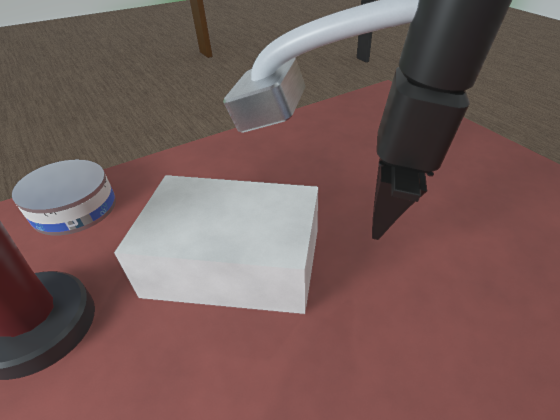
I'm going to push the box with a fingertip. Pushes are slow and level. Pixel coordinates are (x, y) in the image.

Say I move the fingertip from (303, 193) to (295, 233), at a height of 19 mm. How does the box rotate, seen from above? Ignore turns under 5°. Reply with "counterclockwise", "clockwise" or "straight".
clockwise

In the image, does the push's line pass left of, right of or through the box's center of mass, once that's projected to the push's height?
Right of it

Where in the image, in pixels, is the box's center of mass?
(231, 240)
